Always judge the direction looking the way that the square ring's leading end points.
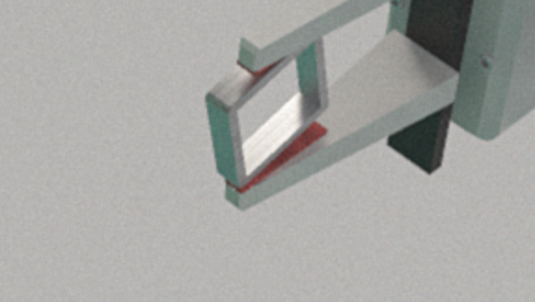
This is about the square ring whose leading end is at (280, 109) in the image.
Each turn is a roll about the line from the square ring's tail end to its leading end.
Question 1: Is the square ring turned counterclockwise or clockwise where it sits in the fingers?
clockwise
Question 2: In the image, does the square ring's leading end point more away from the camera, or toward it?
toward
